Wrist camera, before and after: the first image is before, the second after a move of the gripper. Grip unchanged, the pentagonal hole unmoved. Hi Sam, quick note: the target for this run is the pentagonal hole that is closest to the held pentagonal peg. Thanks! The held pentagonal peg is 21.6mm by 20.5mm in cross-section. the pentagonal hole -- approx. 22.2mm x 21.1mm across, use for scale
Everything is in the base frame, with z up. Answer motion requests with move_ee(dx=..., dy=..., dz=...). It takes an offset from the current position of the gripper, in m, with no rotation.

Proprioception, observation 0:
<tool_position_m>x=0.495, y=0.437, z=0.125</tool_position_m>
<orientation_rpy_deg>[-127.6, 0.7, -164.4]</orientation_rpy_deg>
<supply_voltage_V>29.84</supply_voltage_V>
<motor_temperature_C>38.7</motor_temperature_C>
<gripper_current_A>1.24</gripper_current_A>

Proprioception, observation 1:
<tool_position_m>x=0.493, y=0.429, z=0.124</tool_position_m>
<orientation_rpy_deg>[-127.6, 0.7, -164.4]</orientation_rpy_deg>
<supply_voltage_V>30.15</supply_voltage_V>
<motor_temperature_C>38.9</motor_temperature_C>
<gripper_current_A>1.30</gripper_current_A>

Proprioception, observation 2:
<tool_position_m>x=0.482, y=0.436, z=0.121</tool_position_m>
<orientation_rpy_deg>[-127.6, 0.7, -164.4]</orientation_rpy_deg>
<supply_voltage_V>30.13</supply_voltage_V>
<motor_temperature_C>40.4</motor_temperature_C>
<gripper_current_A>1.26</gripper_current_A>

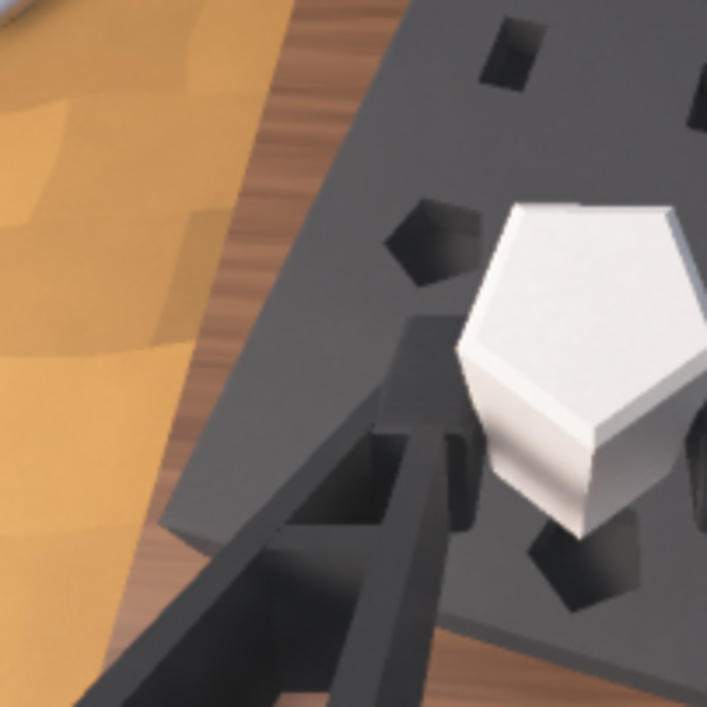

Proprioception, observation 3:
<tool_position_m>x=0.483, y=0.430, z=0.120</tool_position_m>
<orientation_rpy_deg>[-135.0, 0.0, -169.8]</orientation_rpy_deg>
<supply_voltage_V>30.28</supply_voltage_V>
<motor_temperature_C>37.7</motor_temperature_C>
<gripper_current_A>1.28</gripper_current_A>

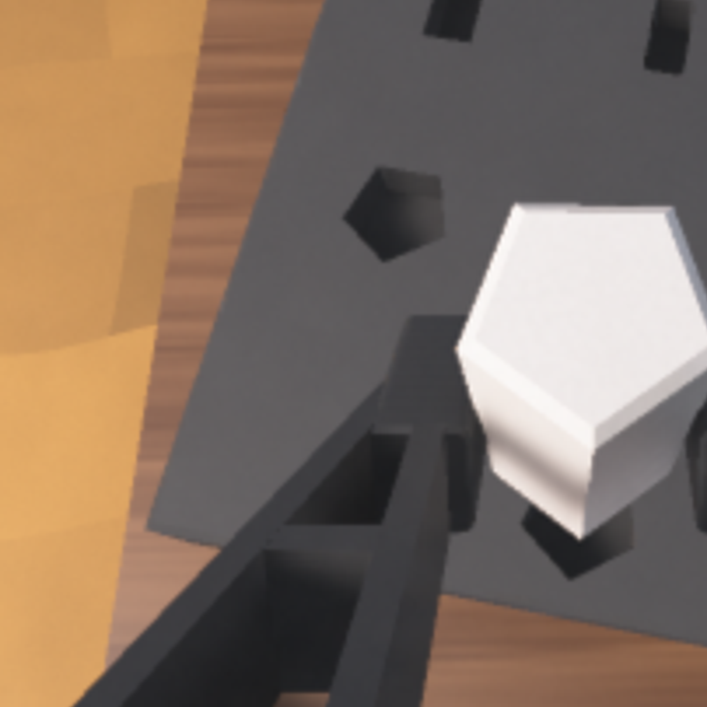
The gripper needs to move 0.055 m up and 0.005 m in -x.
move_ee(dx=-0.005, dy=0.000, dz=0.055)
